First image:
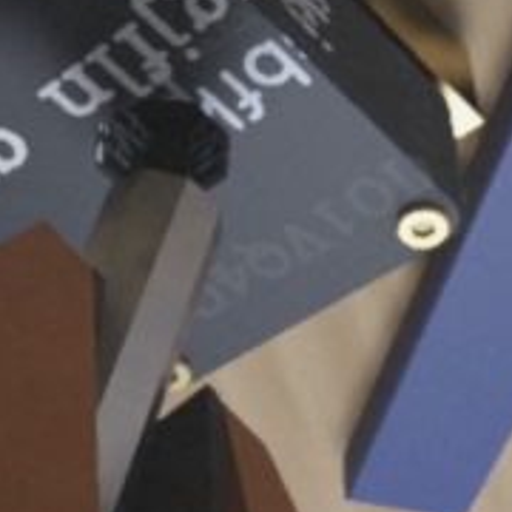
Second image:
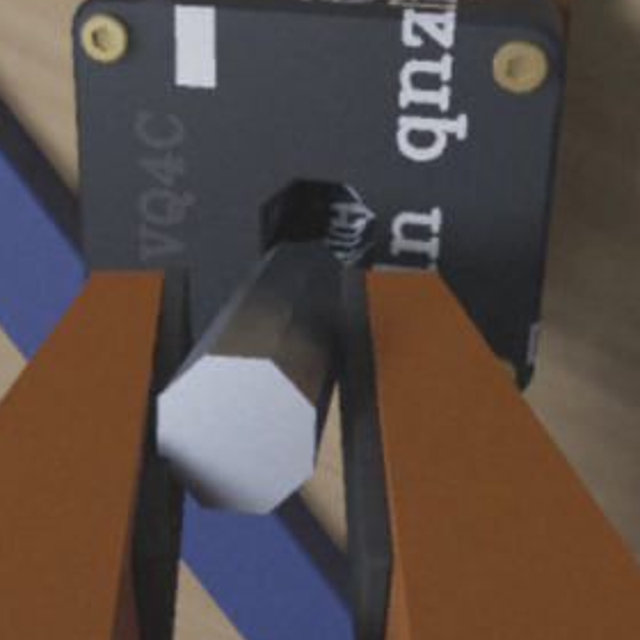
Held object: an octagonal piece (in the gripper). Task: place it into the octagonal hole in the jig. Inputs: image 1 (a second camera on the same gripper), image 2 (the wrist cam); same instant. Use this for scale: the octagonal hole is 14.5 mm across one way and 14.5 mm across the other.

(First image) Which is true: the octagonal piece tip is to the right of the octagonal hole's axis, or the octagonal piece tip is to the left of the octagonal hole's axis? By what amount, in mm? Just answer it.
right, 1.3 mm
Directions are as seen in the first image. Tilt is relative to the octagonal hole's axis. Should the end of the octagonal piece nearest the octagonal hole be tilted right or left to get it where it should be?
left
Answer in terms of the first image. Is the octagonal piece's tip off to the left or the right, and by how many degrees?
The right, 11.7°
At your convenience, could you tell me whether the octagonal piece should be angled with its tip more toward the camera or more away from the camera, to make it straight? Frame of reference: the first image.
Away
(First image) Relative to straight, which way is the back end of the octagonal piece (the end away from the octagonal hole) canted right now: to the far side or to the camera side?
Far side
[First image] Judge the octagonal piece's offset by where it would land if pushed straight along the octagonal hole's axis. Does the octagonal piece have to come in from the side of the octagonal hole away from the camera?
No
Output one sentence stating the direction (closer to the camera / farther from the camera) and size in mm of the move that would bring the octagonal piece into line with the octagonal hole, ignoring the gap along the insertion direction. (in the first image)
Move it 1.6 mm farther from the camera.
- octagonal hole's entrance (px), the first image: [162, 151]
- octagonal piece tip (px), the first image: [166, 211]
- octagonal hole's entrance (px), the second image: [318, 235]
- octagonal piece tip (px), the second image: [301, 293]
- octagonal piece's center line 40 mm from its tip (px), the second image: [246, 412]
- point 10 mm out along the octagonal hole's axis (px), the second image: [304, 269]
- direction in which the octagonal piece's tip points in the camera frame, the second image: [0.14, -0.08, 0.99]
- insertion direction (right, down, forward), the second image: [0.21, -0.32, 0.92]
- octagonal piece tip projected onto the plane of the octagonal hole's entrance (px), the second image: [318, 249]
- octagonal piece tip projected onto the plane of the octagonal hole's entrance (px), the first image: [174, 142]
